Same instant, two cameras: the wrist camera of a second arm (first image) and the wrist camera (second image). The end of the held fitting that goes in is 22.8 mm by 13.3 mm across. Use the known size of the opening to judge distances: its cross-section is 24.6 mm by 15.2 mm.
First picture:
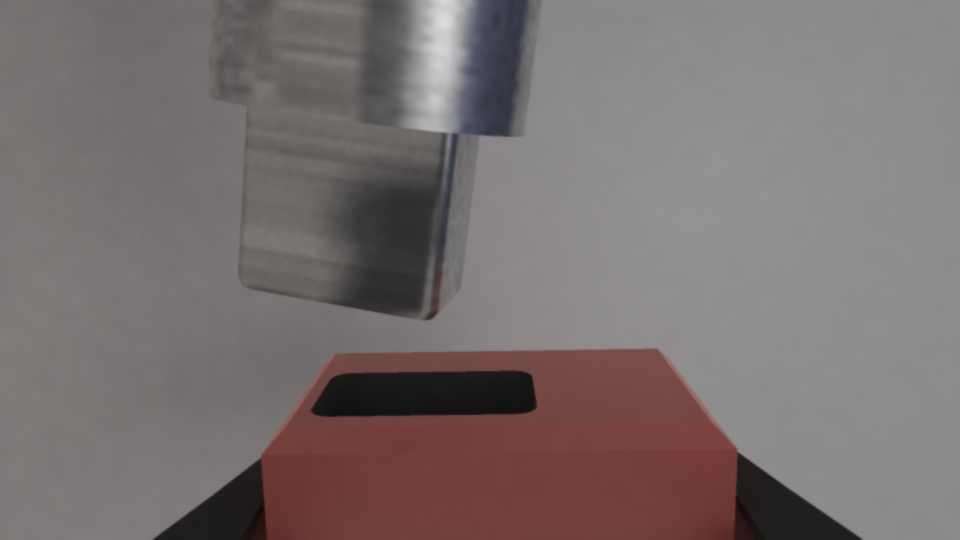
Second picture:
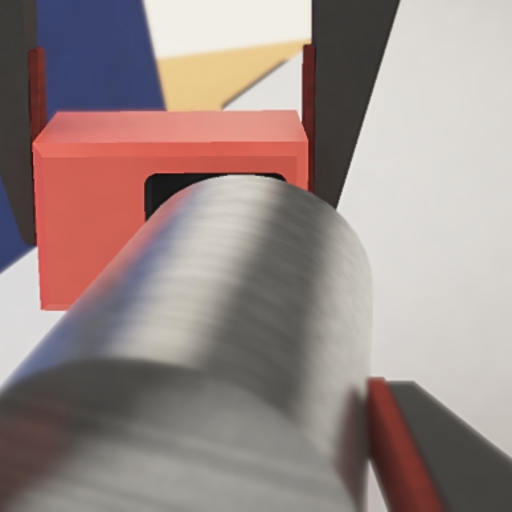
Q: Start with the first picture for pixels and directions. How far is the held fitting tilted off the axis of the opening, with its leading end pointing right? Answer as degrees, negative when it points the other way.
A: -8
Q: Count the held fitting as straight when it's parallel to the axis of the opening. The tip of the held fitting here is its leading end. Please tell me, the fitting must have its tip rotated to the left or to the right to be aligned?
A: To the right.
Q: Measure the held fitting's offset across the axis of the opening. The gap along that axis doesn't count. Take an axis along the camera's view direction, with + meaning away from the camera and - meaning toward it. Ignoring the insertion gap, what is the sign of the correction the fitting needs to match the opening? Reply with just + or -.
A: -
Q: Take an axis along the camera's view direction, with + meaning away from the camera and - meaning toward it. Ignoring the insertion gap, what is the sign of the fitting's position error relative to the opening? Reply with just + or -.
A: +
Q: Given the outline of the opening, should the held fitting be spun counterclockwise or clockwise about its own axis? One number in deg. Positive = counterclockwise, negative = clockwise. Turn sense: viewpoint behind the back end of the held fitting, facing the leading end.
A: 11
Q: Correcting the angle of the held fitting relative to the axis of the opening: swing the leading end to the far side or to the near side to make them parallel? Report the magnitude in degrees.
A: 4° to the near side
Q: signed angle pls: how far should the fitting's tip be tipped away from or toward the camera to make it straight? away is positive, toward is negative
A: -4°
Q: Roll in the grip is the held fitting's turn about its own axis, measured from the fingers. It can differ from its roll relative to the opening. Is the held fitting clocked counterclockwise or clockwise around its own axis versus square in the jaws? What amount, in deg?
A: 11° clockwise
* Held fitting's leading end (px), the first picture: [352, 290]
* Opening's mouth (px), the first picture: [427, 391]
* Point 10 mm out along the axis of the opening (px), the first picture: [424, 307]
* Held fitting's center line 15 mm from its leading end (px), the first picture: [364, 158]
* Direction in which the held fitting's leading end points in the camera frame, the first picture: [-0.12, 0.97, 0.23]
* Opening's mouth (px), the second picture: [215, 215]
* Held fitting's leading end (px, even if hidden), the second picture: [266, 240]
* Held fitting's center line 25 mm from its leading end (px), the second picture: [247, 287]
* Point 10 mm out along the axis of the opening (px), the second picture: [215, 232]
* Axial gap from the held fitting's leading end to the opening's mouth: 11.9 mm
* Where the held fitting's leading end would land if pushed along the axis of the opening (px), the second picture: [263, 219]
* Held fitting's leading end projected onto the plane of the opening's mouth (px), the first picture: [357, 391]
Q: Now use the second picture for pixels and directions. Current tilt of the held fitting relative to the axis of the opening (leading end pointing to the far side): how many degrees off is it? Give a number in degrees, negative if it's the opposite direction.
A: 3
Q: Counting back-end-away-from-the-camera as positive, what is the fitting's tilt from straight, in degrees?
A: -3 degrees
